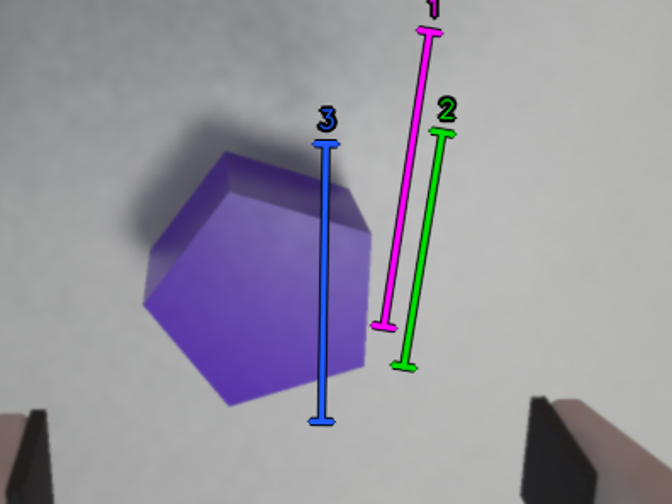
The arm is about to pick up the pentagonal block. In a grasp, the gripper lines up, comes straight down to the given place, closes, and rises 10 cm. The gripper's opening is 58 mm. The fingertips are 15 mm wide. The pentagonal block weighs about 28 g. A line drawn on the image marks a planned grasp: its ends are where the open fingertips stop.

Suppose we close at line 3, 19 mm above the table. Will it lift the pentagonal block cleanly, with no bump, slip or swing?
Yes
